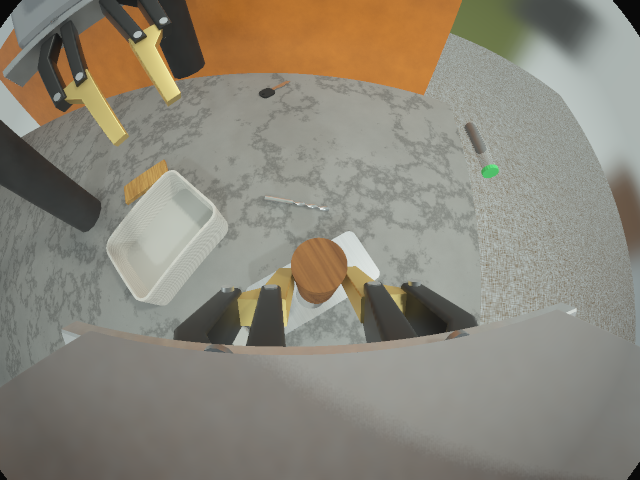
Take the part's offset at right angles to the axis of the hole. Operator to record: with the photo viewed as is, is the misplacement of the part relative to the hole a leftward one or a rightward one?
Rightward
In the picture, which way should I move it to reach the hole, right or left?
left
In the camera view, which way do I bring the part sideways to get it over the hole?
To the left
